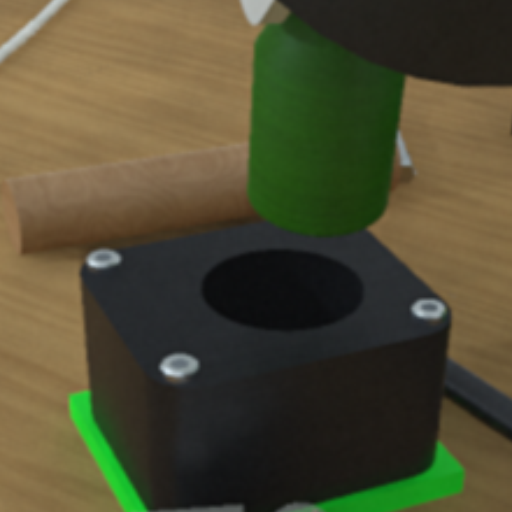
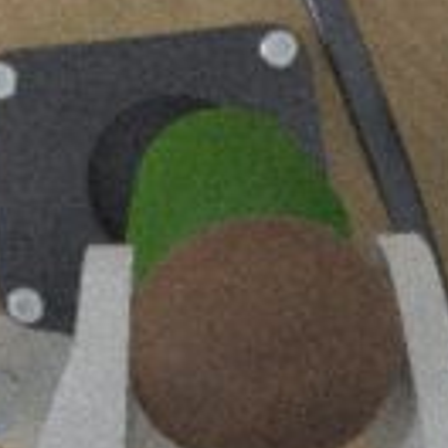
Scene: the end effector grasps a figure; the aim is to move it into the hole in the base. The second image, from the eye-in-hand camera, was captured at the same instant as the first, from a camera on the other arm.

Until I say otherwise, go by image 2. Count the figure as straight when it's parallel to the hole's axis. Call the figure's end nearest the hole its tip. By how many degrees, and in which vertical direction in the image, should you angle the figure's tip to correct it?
9.4° down
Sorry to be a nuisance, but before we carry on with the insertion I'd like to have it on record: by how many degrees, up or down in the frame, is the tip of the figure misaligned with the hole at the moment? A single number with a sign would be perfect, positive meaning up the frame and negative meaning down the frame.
+9.4°
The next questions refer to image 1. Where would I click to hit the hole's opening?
(282, 288)
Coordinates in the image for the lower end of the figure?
(317, 195)
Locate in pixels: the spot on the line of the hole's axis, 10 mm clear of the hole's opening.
(284, 240)
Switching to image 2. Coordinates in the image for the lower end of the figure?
(223, 190)
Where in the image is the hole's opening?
(176, 182)
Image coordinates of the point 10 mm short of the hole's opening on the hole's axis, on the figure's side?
(178, 188)
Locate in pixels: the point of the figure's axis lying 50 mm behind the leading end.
(263, 342)
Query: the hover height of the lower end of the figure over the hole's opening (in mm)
17.8 mm
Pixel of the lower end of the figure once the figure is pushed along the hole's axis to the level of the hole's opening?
(214, 179)
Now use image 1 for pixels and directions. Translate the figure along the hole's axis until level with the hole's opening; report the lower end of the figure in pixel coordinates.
(314, 282)
